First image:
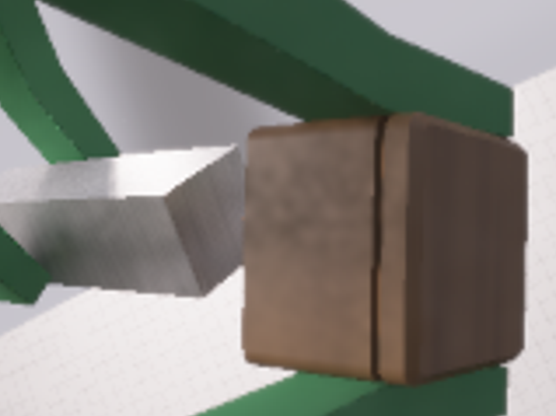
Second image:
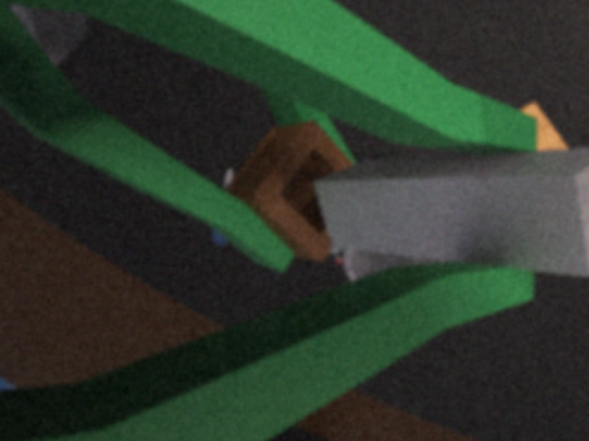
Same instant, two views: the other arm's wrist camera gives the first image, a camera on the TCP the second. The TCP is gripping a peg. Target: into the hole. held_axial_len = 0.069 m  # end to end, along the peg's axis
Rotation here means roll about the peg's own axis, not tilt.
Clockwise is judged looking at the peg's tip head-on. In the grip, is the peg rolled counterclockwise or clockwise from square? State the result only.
clockwise
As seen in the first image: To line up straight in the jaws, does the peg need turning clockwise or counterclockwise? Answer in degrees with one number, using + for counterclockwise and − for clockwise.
21.4
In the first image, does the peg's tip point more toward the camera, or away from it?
toward
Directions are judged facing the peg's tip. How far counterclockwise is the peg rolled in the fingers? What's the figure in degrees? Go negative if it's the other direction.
-21.4
